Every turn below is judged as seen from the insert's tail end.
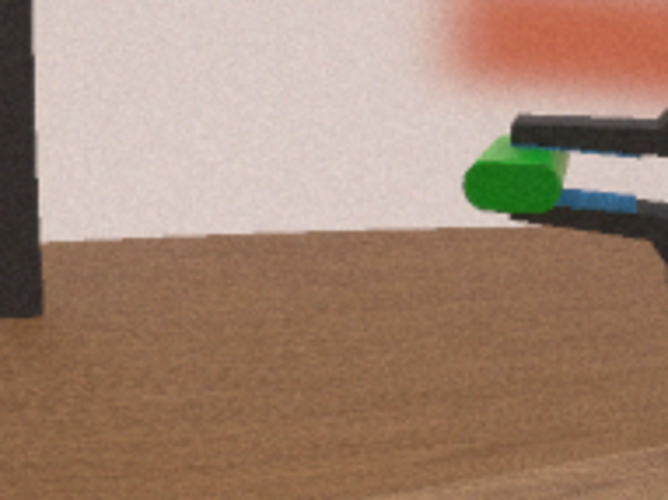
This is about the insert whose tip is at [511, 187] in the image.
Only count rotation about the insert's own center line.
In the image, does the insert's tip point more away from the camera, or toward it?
Toward

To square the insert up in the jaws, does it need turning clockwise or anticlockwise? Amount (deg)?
3.3° anticlockwise
